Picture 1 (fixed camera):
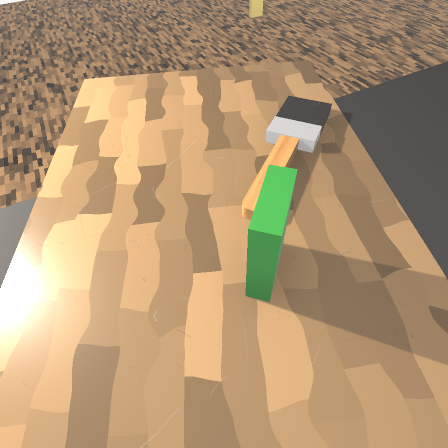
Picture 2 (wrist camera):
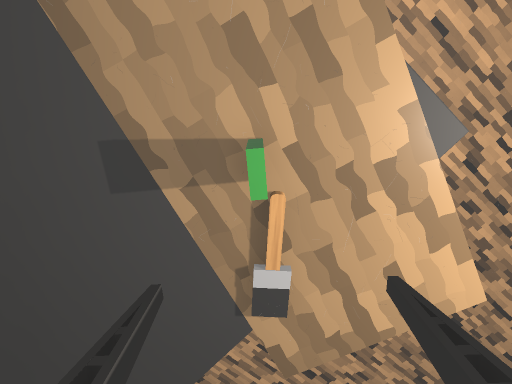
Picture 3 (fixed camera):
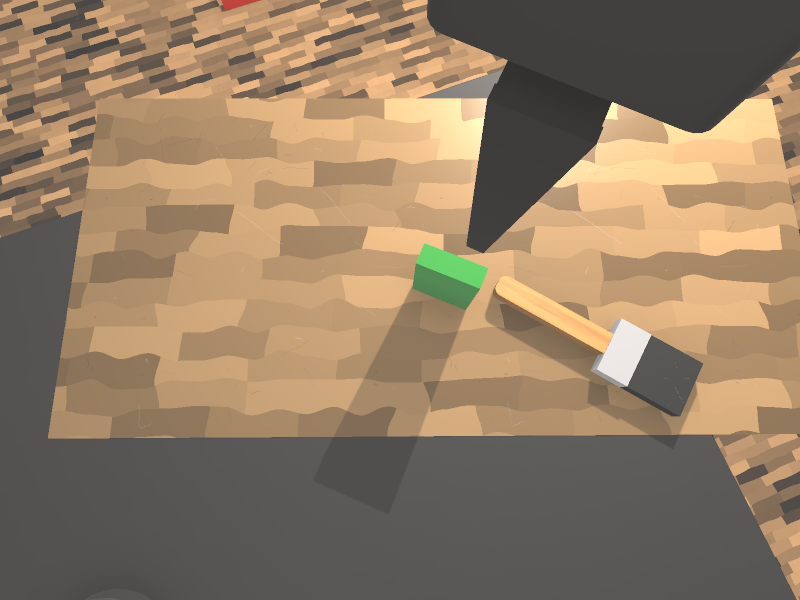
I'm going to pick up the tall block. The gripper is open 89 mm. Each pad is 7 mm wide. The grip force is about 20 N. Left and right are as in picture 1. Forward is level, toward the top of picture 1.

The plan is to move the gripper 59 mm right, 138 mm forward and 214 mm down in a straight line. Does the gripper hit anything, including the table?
No
